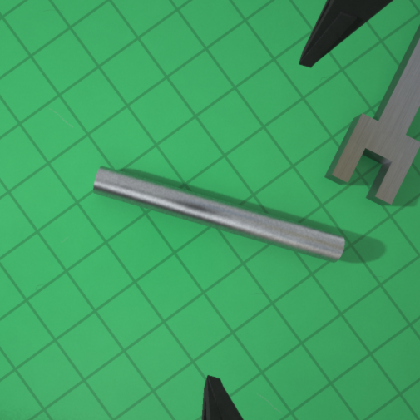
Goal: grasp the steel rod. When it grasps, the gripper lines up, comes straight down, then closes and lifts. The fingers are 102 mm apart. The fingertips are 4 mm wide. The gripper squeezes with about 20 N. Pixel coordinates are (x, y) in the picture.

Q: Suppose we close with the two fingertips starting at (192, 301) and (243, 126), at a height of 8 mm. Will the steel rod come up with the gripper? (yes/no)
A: yes
